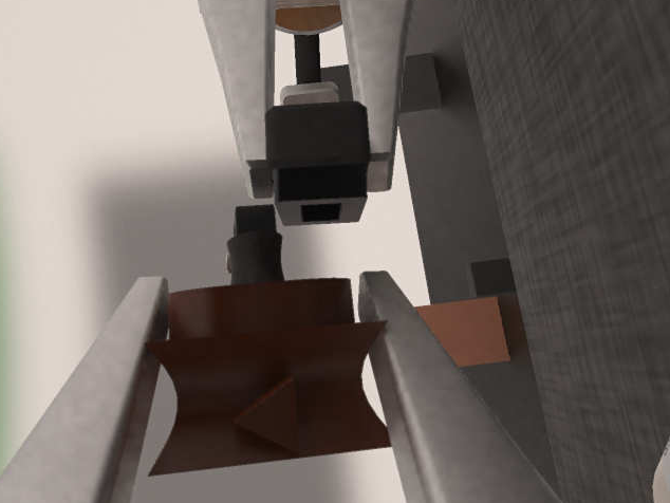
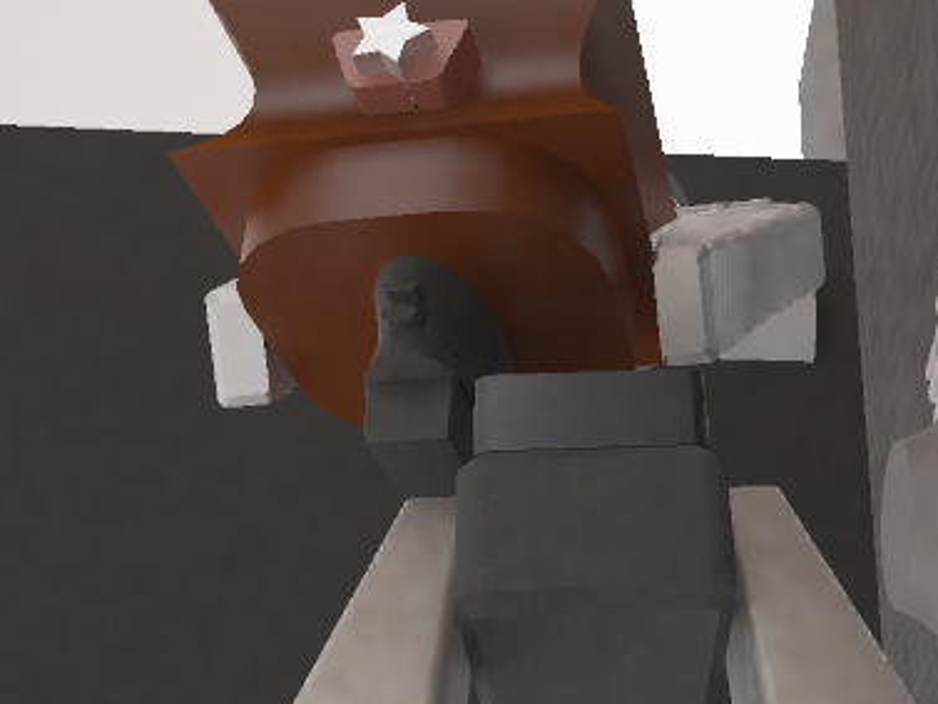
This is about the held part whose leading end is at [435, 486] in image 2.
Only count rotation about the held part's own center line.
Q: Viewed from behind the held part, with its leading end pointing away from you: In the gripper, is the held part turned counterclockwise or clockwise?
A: clockwise

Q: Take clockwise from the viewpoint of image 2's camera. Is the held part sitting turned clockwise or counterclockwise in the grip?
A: counterclockwise

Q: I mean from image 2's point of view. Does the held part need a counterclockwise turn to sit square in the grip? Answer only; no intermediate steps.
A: no

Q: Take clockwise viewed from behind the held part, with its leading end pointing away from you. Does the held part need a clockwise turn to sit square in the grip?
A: no
